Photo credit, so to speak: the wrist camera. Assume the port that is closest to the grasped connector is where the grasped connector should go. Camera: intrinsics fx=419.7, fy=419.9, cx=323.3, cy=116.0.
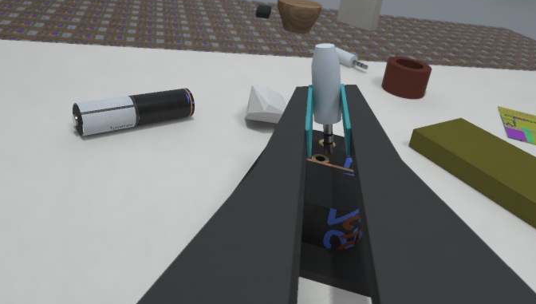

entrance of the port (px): (320, 158)
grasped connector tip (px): (328, 153)
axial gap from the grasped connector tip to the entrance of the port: 2.1 mm
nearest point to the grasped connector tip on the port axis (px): (321, 154)
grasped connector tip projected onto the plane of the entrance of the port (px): (327, 157)
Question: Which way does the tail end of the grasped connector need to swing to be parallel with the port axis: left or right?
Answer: right
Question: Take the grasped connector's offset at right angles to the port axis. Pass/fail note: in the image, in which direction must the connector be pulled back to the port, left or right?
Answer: Left
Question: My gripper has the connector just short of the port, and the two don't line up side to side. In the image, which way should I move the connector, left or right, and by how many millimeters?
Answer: Left, 2.7 mm
